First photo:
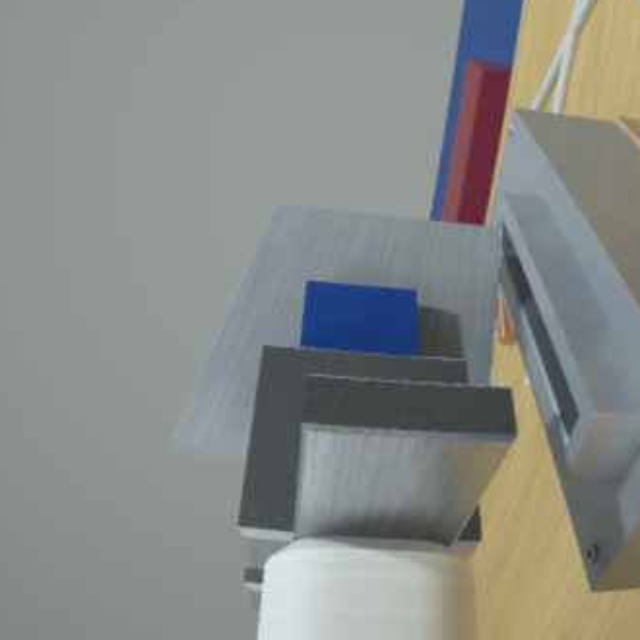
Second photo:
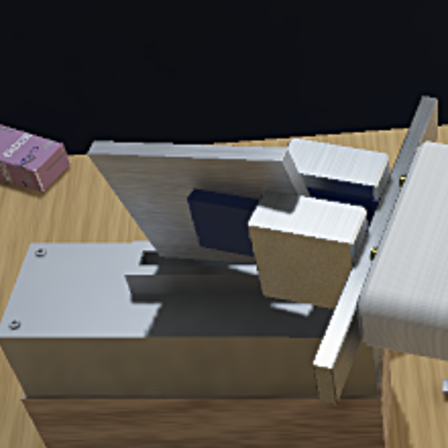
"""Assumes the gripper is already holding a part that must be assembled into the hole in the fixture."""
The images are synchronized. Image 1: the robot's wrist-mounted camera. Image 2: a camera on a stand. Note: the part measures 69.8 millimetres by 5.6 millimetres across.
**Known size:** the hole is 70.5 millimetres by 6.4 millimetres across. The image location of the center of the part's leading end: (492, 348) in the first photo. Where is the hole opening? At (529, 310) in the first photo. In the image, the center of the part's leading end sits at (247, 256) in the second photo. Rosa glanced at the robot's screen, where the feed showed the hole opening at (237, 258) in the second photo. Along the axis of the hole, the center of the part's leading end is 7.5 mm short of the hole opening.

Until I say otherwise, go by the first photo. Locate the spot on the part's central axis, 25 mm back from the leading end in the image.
(373, 334)

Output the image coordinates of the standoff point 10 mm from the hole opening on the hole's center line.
(483, 306)

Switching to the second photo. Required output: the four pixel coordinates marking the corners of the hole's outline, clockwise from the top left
(143, 251), (333, 252), (332, 264), (140, 264)

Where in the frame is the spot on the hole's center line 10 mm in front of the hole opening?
(233, 239)

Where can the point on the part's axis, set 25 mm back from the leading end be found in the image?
(221, 212)

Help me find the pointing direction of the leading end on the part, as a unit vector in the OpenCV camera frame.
[0.19, 0.56, 0.81]

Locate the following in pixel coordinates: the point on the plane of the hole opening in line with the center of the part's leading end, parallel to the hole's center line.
(250, 270)

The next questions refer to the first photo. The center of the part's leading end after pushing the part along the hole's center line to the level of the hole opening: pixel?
(527, 351)

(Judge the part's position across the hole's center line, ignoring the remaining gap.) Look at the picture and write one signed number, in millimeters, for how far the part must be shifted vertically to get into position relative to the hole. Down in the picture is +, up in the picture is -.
-8.6 mm

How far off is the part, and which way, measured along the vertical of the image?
8.6 mm toward the bottom

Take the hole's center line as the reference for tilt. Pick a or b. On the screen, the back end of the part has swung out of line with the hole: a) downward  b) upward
b

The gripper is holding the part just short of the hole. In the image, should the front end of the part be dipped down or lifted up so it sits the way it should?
up

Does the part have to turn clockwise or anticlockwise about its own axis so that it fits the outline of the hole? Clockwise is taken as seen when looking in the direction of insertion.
Anticlockwise

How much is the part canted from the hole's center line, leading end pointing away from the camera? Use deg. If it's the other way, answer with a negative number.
-13
